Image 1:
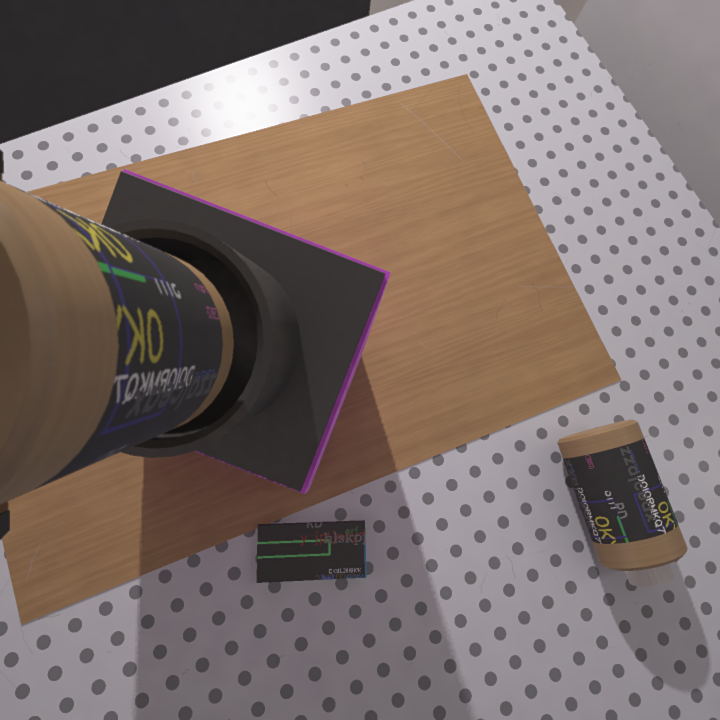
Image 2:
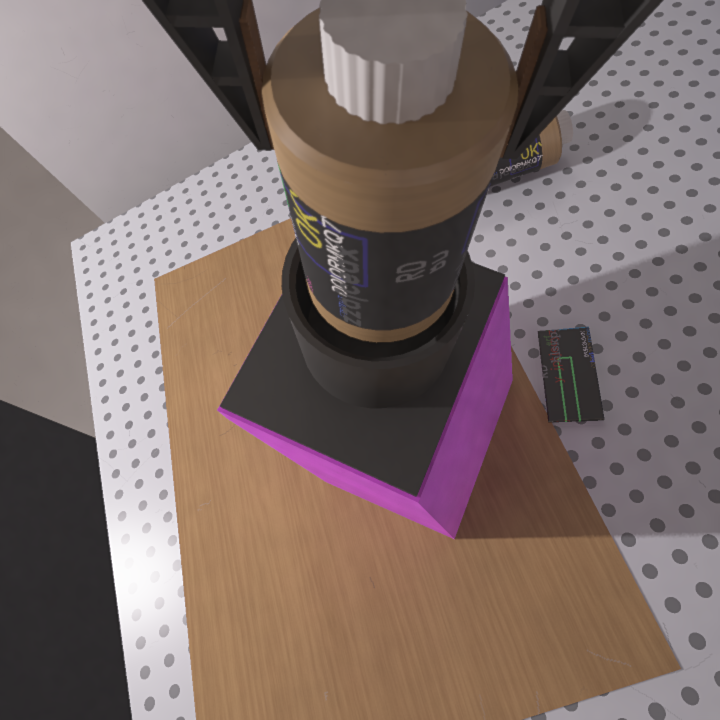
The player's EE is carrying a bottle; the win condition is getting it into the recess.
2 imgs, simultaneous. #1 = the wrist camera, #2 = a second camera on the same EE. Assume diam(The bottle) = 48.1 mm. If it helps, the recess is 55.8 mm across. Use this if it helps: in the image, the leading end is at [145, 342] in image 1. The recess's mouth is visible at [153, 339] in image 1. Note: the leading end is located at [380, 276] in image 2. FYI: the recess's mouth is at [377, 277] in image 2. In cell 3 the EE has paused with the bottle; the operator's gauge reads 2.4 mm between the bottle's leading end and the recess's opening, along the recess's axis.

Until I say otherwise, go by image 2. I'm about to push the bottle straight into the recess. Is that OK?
Yes. It's lined up and straight, so slide it straight in.
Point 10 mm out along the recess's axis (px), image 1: [136, 338]
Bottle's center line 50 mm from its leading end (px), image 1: [12, 342]
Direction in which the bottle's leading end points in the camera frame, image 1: [0.01, -0.02, 1.00]
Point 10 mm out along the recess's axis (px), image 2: [378, 261]
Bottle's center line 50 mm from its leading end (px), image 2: [385, 174]
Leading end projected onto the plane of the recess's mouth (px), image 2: [380, 280]
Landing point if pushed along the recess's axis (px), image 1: [149, 342]
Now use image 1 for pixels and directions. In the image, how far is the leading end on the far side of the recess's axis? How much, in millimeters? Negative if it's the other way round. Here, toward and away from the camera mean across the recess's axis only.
1
